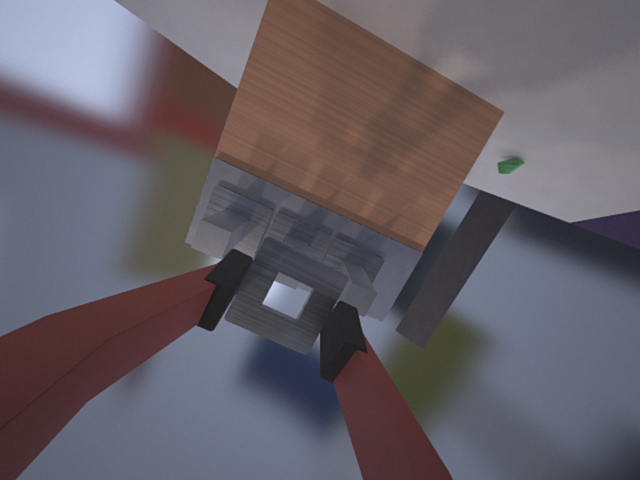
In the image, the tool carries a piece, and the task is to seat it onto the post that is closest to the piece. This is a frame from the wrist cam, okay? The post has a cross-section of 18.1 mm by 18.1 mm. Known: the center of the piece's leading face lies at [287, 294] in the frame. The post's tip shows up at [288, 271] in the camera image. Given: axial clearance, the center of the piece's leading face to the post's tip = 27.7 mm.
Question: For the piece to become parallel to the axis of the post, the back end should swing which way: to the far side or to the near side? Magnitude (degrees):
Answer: 9° to the far side

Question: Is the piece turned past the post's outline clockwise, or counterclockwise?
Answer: clockwise
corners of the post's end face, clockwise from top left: [280, 252], [308, 264], [295, 289], [268, 278]
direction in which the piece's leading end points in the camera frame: [-0.12, -0.12, 0.99]
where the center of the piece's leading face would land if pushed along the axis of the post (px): [291, 273]
